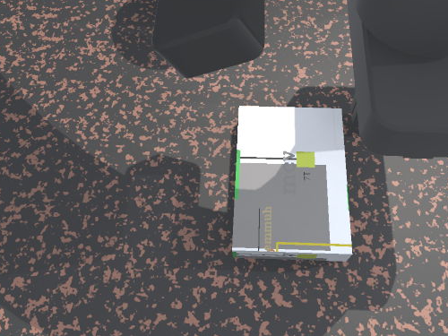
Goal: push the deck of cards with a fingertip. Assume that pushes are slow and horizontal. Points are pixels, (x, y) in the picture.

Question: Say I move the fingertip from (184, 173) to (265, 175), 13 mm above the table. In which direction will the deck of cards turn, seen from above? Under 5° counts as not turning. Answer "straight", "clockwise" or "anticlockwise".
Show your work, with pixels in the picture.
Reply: In the picture, it goes mostly right.
The center of mass is at (289, 179).
The push's line passes through the center of mass.
Pushing right, through the center of mass, slides it with almost no turn.
Answer: straight
